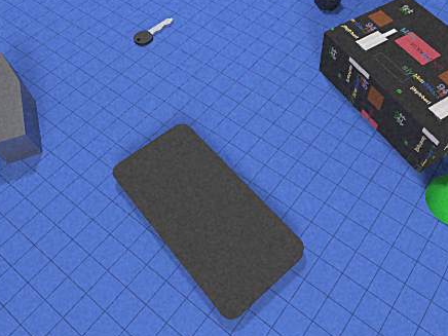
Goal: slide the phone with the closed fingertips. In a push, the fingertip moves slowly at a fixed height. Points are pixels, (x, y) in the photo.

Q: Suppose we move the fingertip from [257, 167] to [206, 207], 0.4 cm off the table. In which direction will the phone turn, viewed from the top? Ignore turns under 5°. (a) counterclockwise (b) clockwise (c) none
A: c
